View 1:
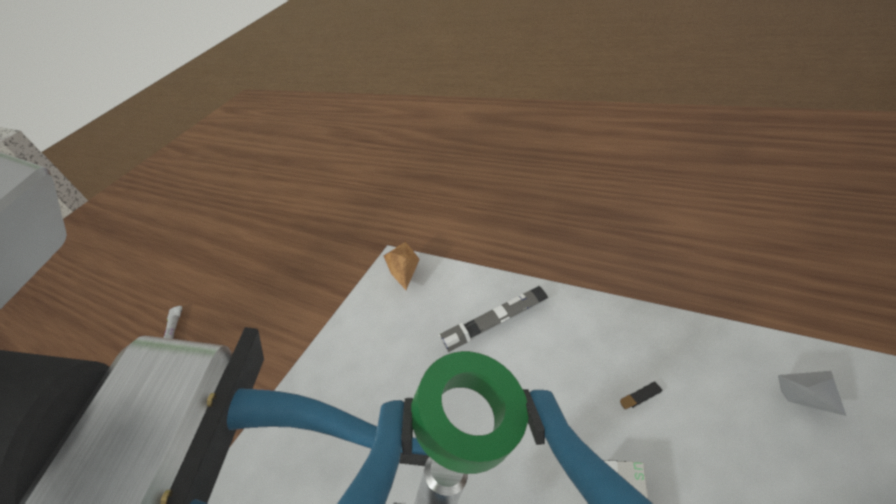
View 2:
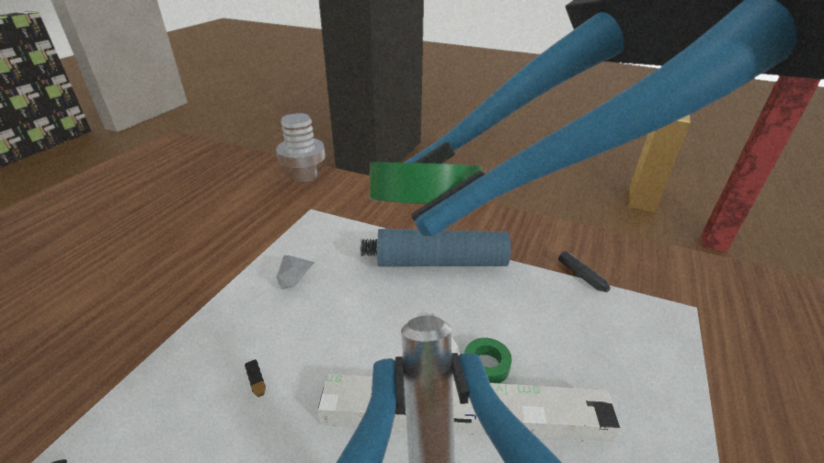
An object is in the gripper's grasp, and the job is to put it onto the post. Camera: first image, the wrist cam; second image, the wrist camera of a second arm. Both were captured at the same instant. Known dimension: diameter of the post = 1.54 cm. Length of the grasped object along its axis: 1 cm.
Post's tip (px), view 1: (447, 469)
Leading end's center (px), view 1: (464, 417)
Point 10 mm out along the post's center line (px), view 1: (451, 456)
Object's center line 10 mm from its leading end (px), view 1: (474, 402)
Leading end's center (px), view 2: (424, 199)
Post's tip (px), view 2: (425, 323)
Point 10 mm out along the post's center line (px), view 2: (424, 292)
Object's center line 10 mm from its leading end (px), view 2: (425, 164)
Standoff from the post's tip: 38.3 mm
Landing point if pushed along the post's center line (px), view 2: (429, 324)
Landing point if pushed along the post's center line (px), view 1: (444, 472)

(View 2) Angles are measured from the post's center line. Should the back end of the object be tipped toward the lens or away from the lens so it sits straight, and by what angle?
Toward the lens, 6°

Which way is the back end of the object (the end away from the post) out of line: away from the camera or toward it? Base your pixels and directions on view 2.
Away from the camera

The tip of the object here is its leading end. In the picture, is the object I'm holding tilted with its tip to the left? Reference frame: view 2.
Yes

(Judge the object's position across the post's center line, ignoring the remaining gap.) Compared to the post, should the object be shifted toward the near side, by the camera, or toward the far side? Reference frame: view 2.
Toward the far side, 0.8 mm.

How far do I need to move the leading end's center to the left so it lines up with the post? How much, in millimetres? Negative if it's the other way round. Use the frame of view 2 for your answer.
1.2

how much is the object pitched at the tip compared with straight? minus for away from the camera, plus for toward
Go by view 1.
-3°

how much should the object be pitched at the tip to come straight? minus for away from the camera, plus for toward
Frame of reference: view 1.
+3°
